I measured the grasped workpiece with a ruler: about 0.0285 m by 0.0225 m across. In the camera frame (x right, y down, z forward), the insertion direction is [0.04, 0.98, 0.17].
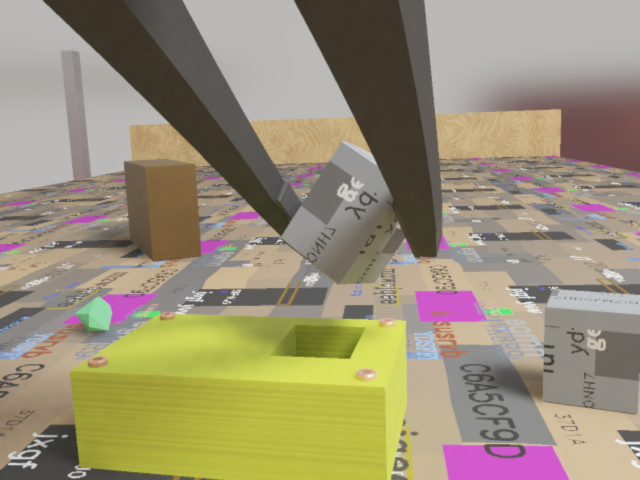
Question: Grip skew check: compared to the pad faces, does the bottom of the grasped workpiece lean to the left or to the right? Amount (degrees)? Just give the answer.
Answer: 31° left
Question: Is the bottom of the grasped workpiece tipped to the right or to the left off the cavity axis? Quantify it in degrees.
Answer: 34° left
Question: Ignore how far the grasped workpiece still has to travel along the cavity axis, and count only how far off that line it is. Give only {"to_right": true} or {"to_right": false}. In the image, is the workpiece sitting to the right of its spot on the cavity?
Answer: {"to_right": true}
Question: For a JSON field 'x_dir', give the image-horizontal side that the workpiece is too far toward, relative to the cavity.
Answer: right
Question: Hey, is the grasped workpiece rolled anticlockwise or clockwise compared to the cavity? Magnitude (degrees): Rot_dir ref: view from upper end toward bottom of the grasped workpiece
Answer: 16° clockwise
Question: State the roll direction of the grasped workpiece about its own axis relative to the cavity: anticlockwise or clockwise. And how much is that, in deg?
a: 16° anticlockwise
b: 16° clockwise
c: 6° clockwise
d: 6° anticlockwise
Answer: b
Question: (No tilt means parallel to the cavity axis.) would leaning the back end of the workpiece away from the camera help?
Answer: yes
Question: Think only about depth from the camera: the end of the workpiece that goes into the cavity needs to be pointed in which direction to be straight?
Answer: Toward the camera
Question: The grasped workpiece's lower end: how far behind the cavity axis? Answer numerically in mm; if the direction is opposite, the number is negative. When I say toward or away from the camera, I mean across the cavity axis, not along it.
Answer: 1
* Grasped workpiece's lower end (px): [328, 262]
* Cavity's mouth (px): [320, 340]
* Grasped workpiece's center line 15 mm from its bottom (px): [355, 221]
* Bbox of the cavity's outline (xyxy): [269, 324, 365, 359]
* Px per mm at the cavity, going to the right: 3.3
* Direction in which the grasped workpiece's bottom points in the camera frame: [-0.53, 0.82, 0.20]
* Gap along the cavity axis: 24 mm
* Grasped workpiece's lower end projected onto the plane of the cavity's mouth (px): [331, 339]
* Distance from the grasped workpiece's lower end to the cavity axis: 4 mm
